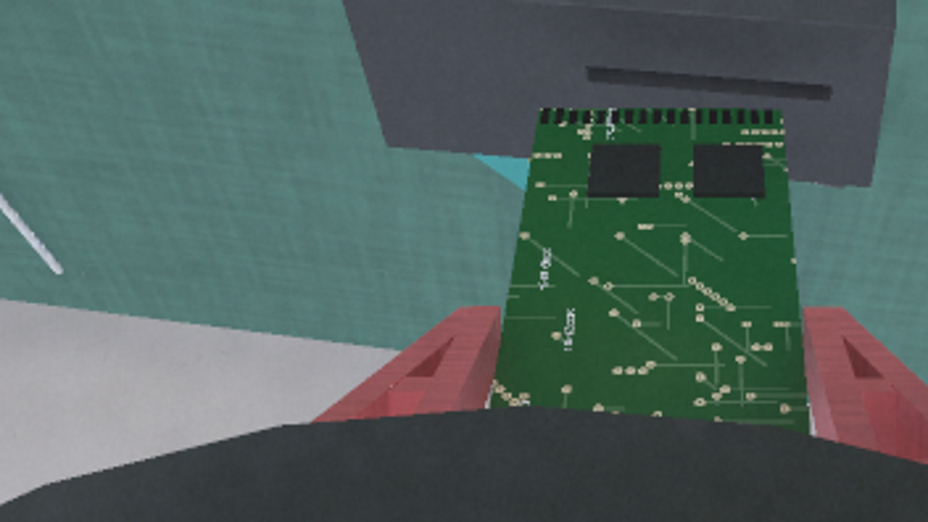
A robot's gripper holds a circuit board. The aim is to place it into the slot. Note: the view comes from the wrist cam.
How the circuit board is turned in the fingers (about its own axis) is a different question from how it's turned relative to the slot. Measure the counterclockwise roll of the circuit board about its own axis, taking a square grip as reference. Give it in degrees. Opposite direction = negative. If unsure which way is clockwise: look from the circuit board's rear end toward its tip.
0
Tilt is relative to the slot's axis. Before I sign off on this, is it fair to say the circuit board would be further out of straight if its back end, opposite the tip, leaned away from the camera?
No
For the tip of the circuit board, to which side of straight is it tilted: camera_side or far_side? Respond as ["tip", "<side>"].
["tip", "far_side"]
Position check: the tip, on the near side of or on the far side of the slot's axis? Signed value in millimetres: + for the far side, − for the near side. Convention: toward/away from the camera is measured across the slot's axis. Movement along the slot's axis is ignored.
-1.7
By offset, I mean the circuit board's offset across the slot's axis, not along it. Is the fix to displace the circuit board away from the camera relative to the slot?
Yes
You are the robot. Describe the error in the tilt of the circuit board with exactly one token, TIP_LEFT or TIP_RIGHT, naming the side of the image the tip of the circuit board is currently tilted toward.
TIP_LEFT
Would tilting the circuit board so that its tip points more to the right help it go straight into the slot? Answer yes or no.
yes
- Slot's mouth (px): (708, 83)
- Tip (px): (660, 112)
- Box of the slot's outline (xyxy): [585, 66, 832, 101]
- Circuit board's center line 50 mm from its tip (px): (651, 367)
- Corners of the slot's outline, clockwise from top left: (585, 66), (832, 85), (830, 101), (587, 82)
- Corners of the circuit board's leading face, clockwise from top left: (539, 107), (781, 108), (781, 117), (540, 116)
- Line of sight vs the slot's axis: 49°
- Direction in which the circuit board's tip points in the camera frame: [-0.01, -0.58, 0.81]
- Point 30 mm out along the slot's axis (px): (684, 249)
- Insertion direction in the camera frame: [0.10, -0.76, 0.64]
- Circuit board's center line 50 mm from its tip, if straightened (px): (606, 427)
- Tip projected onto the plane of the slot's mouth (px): (668, 70)
